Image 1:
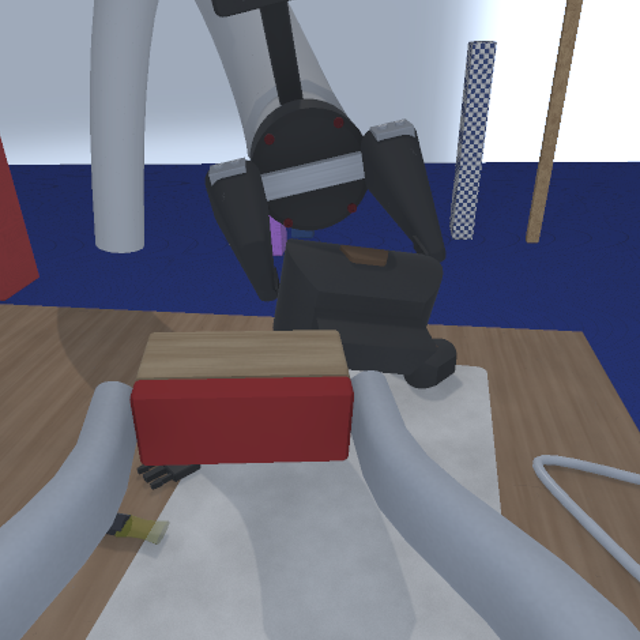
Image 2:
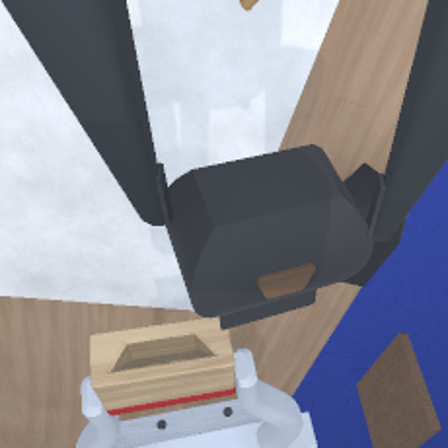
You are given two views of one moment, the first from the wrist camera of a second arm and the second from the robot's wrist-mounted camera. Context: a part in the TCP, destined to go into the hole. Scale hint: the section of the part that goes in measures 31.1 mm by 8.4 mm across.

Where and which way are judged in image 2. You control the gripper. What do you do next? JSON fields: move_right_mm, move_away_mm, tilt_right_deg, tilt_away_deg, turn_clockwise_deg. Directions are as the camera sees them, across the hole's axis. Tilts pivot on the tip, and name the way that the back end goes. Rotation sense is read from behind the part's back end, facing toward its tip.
{"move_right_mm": -33.3, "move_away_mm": -6.7, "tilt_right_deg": 1, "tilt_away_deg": 0, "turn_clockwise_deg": 8}
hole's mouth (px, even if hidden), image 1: x=245, y=364
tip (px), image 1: x=377, y=359
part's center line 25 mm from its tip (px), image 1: x=360, y=312
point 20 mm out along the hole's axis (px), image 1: x=247, y=322
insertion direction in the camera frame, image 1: [0.05, 0.53, -0.85]
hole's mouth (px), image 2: x=161, y=349
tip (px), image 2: x=264, y=307
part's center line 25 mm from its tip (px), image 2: x=265, y=257
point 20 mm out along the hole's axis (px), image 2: x=151, y=315
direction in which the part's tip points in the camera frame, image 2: [-0.06, 0.51, 0.86]
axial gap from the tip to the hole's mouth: 0.008 m
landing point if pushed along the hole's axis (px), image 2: x=263, y=320
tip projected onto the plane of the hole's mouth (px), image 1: x=383, y=378
